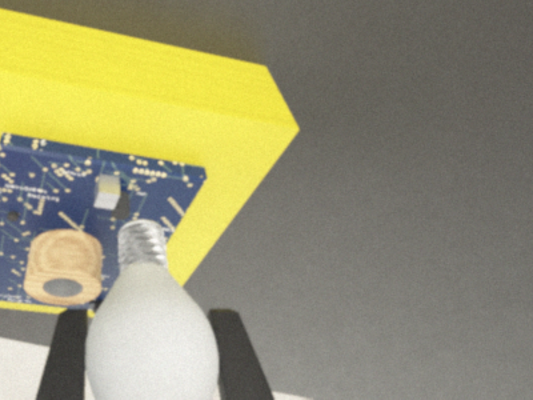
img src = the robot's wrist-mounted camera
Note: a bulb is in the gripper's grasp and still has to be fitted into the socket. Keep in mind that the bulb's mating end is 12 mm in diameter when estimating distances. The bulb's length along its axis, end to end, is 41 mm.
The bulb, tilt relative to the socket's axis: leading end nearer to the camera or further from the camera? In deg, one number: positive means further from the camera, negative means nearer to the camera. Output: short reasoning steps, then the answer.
If it were straight, the bulb would be seen about 59° from end-on
It's seen about 57° from end-on
Its back end leans 59 - 57 = 2° nearer to the camera, so its leading end points further from the camera
Answer: 2

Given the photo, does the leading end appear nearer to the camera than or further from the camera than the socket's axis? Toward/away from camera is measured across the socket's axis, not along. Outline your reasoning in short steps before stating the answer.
Leading end at (140, 232), socket at (62, 287)
Gap along the axis ≈ 2.7 mm
Pushed straight in, it lands at (140, 222)
Its miss has a component of 66.2 px nearer to the camera
Scale that way ≈ 1.76 px/mm
Offset = 66.2 / 1.76 = 37.6 mm
Answer: nearer

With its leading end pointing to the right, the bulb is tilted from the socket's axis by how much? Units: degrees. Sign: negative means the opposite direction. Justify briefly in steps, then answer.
Leading end at (140, 232)
30 mm back along its center line: (152, 367)
If it were straight, that would be at (149, 370)
The difference has a component of 2.3 px to the right
At about 5.03 px/mm, that's 2.3 / 5.03 = 0.5 mm
Its back end leans asin(0.5 / 30) = 1° that way, so its leading end points to the left
Answer: -1

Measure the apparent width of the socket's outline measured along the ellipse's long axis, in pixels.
41 px

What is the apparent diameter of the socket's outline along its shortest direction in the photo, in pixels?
19 px

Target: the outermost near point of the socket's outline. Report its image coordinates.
(62, 278)

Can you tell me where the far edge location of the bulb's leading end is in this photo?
(139, 244)

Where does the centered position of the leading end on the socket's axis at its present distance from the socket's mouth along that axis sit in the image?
(61, 296)
